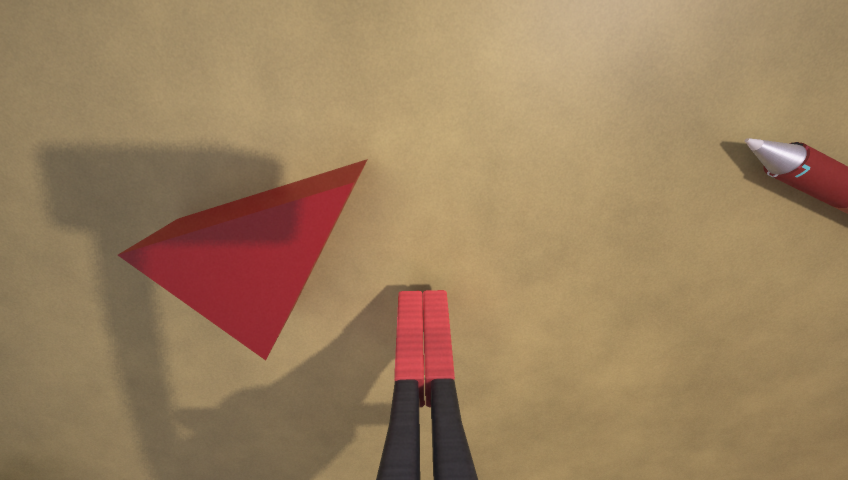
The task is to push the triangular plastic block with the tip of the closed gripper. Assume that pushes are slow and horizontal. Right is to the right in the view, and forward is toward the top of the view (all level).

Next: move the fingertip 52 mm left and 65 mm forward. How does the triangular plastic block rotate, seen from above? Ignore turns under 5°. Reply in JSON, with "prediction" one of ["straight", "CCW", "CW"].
{"prediction": "CCW"}
